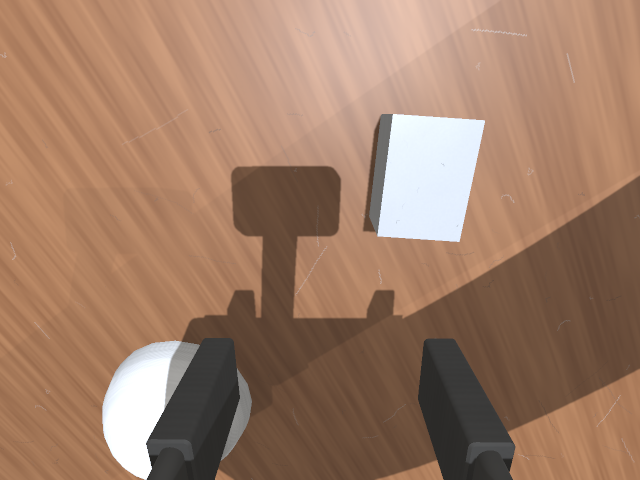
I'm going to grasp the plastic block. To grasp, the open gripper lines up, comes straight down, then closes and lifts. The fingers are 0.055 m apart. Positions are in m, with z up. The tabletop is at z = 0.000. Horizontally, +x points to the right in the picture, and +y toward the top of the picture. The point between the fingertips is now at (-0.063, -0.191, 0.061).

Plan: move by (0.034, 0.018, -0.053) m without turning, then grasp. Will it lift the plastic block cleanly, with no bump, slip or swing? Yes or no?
No

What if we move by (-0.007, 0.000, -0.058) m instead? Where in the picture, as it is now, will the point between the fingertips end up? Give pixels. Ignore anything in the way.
(312, 282)

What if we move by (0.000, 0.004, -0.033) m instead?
(328, 302)

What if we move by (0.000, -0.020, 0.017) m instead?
(327, 472)

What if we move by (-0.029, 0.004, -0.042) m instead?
(258, 289)

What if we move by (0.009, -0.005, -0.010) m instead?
(356, 361)

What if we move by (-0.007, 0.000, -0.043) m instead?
(311, 299)

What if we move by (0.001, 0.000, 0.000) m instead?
(332, 370)
